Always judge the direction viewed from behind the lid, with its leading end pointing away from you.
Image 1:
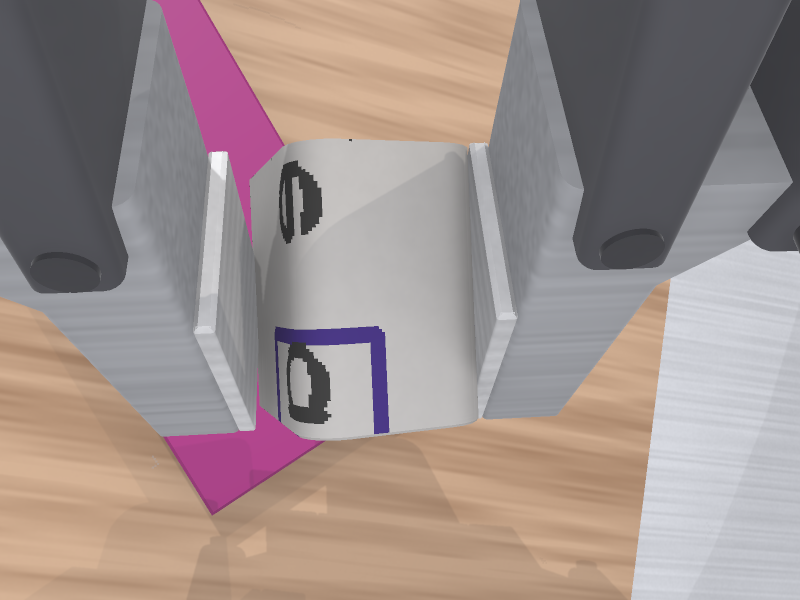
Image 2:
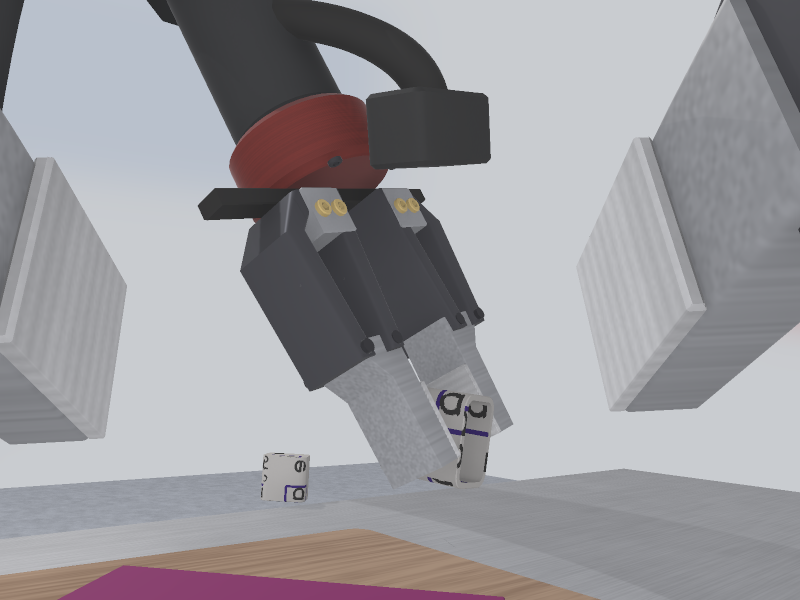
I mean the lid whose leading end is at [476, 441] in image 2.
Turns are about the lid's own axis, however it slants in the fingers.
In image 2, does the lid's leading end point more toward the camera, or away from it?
Toward

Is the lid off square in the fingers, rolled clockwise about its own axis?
No
